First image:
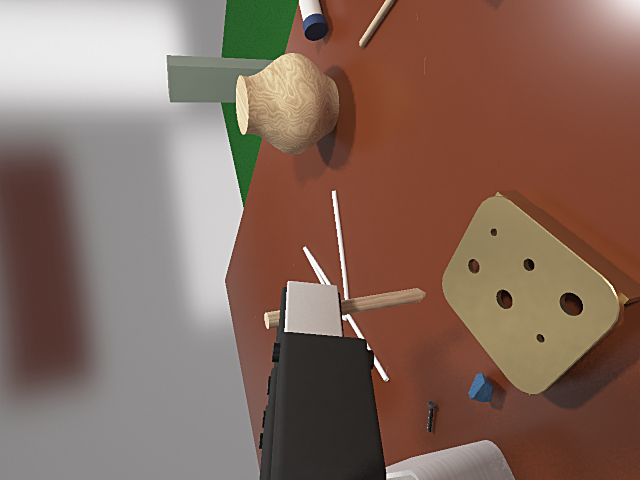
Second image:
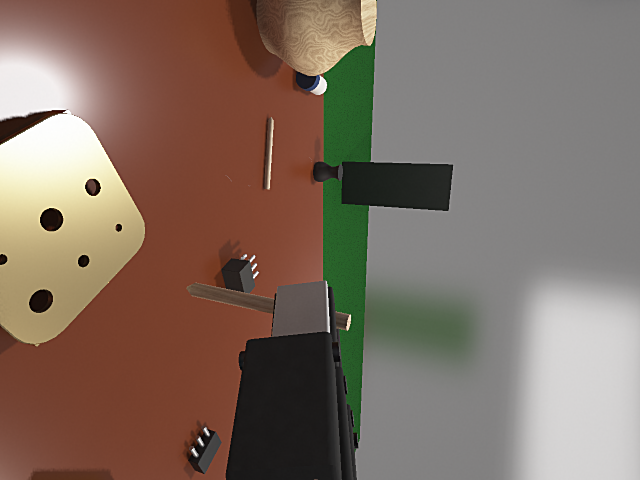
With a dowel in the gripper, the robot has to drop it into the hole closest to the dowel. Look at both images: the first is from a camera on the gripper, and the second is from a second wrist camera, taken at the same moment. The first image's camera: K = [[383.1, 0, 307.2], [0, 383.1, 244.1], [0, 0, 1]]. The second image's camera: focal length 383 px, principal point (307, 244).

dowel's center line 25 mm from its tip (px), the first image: (368, 303)
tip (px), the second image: (187, 287)
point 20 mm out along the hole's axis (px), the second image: (117, 266)
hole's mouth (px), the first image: (528, 264)

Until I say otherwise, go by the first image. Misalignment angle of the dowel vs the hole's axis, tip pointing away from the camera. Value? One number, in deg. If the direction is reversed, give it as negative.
+2

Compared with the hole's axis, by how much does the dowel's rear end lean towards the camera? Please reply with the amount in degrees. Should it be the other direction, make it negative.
+2
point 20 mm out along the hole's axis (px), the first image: (494, 271)
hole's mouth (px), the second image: (83, 261)
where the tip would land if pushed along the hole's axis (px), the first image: (536, 271)

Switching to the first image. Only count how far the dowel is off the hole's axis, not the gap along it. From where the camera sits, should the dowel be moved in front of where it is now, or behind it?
behind

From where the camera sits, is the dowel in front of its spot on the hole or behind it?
in front
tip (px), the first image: (424, 293)

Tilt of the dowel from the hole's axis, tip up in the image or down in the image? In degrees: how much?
1 degree down

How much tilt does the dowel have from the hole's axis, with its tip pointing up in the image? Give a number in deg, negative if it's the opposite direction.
-1
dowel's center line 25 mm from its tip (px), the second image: (245, 300)
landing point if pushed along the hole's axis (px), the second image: (76, 268)
